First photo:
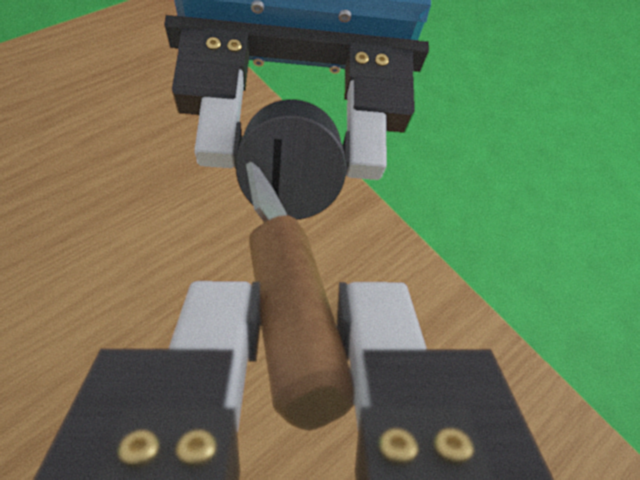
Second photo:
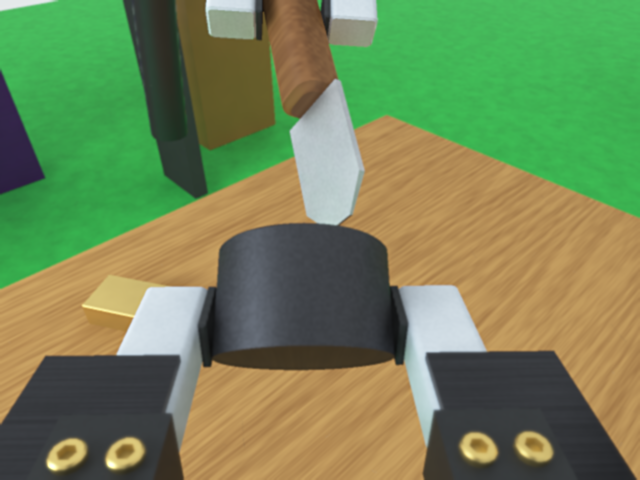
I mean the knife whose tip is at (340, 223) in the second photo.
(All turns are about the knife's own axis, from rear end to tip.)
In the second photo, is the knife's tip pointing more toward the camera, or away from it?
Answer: toward
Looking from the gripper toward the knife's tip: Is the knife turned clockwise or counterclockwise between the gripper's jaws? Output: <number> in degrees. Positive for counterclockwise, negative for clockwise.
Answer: 29
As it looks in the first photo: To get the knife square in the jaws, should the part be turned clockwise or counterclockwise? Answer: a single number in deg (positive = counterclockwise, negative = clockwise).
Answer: -29
